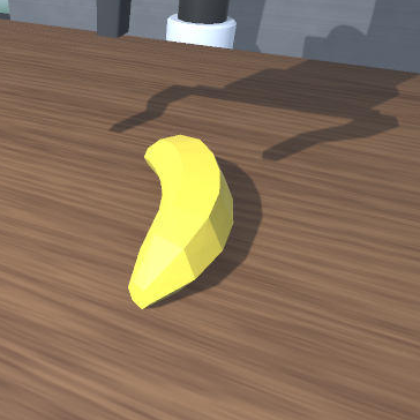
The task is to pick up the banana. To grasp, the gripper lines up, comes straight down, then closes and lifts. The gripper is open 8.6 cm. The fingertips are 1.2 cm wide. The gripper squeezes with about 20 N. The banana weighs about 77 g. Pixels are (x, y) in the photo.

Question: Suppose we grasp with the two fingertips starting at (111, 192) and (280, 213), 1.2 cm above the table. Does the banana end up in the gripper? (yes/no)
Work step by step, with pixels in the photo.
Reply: Way in: clear.
The fingers overlap it by 1.9 cm from their tips.
Width at the pads: 3.5 cm
Once gripped, the pads press on it about 5° from head-on.
Weight: about 77 g
Center of mass: (185, 197), 0.6 cm horizontally from the middle of where it's gripped
The pads can hold that.
Answer: yes
